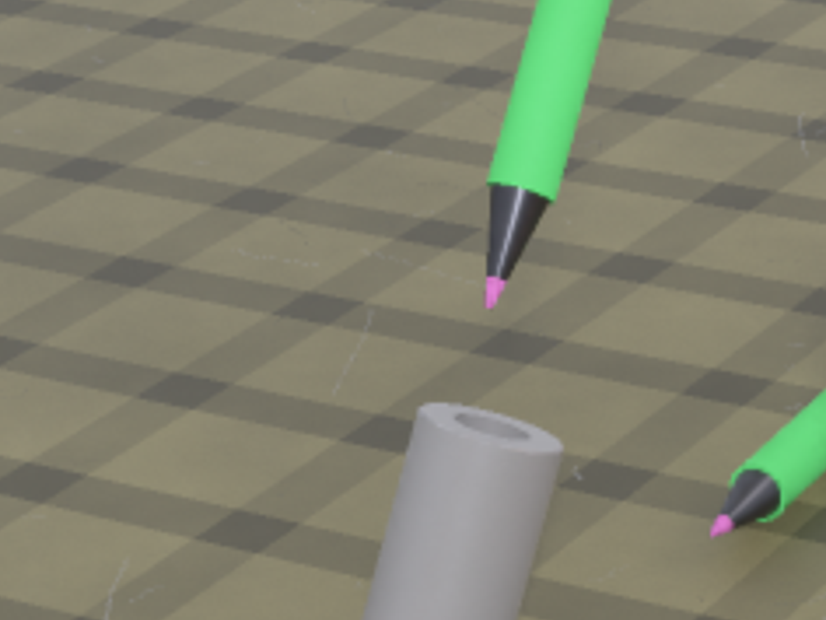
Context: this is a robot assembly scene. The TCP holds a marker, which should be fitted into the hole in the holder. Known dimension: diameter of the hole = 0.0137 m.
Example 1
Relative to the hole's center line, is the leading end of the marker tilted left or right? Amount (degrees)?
0 degrees
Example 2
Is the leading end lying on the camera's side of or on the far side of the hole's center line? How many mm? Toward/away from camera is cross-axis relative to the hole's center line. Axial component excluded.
Can't tell exactly from this view: somewhere between 8.0 mm to the camera's side and 5.0 mm to the far side. I'd look again from closer, or from another side.
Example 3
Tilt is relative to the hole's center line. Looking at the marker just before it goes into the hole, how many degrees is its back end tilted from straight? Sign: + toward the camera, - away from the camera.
-18°
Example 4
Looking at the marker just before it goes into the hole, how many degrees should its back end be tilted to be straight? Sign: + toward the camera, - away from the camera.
+18°
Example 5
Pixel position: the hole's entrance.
(492, 427)
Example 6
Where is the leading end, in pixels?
(488, 308)
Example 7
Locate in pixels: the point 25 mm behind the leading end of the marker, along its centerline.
(527, 169)
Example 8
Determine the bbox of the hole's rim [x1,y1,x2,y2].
[453, 414, 530, 440]
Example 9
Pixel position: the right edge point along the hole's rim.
(530, 437)
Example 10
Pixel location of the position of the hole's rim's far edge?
(493, 419)
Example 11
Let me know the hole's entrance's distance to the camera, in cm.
61.0 cm
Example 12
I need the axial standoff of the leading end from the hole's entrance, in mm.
19.2
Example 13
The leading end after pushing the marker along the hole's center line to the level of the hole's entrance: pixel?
(459, 414)
